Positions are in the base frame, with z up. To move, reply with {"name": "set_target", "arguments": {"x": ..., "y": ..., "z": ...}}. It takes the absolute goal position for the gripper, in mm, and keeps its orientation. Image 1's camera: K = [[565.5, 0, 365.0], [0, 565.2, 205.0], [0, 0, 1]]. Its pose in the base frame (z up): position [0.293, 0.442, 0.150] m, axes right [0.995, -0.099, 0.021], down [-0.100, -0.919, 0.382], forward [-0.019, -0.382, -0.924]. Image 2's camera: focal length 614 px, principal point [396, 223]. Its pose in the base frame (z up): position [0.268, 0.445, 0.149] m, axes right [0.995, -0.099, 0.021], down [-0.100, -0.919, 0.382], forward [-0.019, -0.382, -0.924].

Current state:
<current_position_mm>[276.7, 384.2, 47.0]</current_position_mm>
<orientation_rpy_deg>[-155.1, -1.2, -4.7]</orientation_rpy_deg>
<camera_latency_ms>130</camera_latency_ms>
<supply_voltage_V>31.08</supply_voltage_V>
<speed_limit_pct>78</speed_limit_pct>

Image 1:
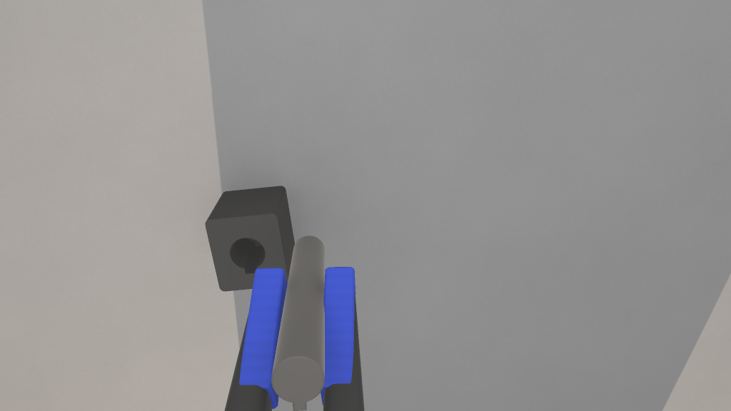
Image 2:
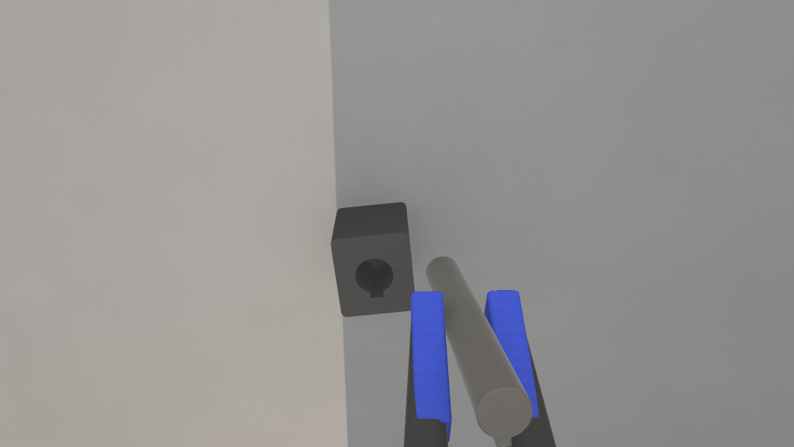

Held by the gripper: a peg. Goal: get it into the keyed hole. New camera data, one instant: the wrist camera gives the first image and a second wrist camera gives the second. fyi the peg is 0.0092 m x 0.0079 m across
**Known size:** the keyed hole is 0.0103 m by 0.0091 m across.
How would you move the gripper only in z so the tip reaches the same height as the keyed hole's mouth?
{"name": "set_target", "arguments": {"x": 276.7, "y": 384.2, "z": 45.4}}
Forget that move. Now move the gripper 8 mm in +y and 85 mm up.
{"name": "set_target", "arguments": {"x": 276.7, "y": 392.2, "z": 132.0}}
